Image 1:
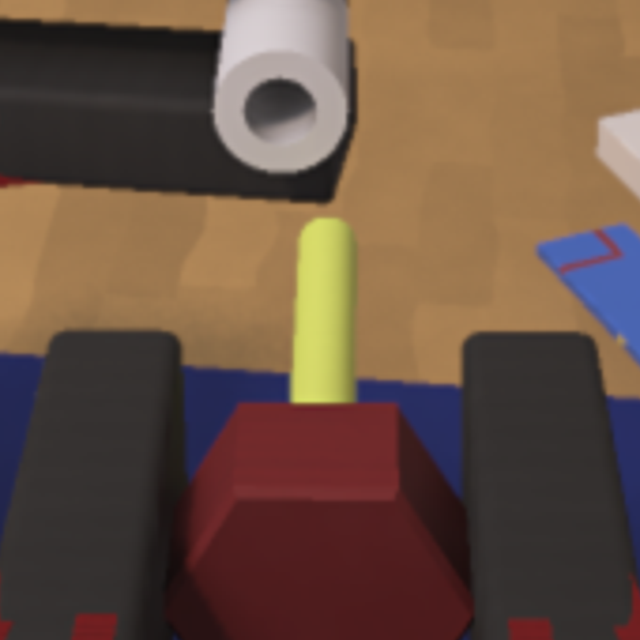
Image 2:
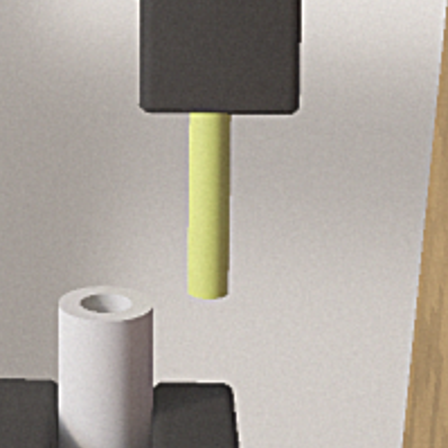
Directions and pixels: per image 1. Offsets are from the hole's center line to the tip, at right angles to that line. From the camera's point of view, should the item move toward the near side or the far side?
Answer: Toward the near side.
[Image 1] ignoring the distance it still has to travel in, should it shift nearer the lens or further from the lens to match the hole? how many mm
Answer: nearer the lens, 10.9 mm
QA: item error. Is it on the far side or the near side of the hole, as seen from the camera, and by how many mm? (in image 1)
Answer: Far side, 10.9 mm
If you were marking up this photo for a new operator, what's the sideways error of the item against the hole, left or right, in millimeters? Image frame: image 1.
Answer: Right, 4.2 mm
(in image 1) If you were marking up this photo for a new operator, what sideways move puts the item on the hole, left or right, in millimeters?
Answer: Left, 4.2 mm
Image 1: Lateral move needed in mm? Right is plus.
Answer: -4.2 mm
